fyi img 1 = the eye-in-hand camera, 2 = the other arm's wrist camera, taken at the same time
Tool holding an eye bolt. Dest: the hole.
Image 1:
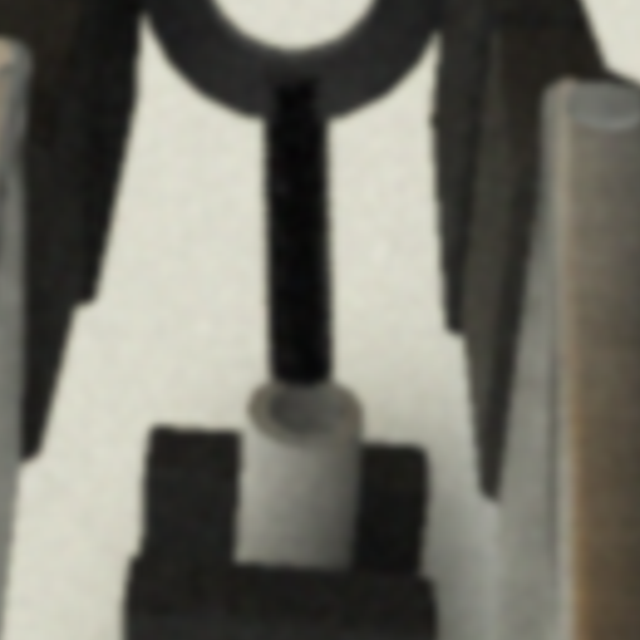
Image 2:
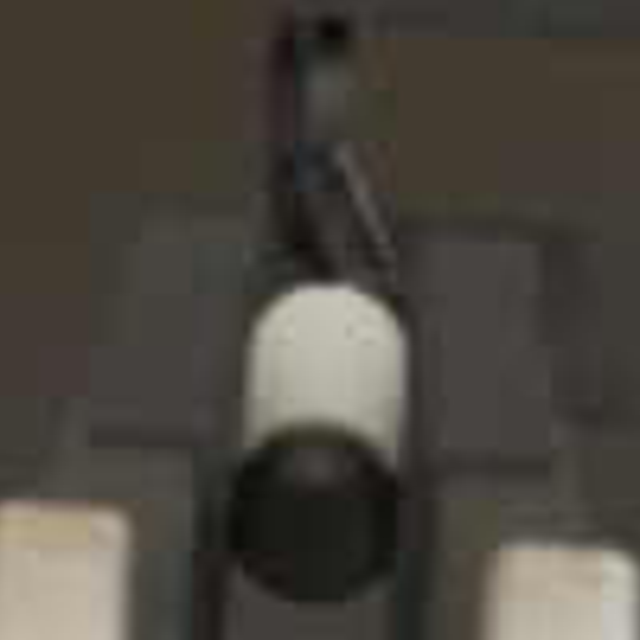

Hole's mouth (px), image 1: (305, 410)
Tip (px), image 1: (300, 373)
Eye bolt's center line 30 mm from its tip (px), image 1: (294, 35)
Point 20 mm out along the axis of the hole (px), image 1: (321, 214)
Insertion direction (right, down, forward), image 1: [-0.05, 0.92, 0.38]
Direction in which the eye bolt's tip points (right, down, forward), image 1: [0.03, 0.98, 0.21]
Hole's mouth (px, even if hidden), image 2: (328, 355)
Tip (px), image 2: (367, 315)
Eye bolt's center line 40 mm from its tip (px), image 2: (300, 85)
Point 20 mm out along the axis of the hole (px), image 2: (337, 245)
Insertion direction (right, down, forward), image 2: [-0.03, 0.36, -0.93]
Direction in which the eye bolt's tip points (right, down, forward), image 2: [0.13, 0.44, -0.89]
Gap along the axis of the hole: 5.7 mm
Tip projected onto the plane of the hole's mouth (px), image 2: (365, 349)
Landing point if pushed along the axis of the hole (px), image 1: (296, 428)
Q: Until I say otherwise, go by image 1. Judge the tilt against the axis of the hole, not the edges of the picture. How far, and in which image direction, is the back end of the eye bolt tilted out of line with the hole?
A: 5° to the left
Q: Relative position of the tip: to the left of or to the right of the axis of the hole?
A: Left
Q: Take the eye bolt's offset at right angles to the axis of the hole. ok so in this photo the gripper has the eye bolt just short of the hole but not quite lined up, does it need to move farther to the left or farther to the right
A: farther to the right
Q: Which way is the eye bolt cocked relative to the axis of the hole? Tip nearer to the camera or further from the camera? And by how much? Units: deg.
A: Nearer, 10°
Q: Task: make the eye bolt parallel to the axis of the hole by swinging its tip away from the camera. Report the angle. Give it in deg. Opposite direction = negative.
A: 10
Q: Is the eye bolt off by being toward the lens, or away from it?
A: Toward the lens, 2.5 mm.
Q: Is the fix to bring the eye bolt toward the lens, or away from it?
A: Away from the lens, 2.5 mm.
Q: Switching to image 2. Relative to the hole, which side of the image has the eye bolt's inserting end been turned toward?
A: Right
